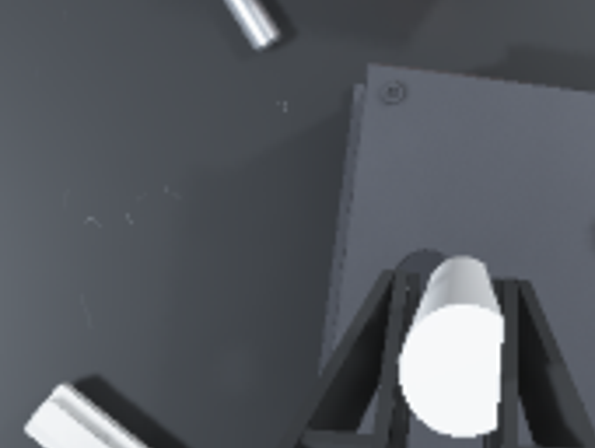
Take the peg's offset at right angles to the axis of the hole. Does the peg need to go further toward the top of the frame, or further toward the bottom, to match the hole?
Further toward the bottom
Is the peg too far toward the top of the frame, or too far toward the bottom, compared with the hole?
Too far toward the top
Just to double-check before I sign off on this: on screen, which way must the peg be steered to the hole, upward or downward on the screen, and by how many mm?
Downward, 1.2 mm
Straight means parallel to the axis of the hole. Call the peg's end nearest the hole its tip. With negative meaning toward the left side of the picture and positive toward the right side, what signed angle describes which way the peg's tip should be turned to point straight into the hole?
-8.1°
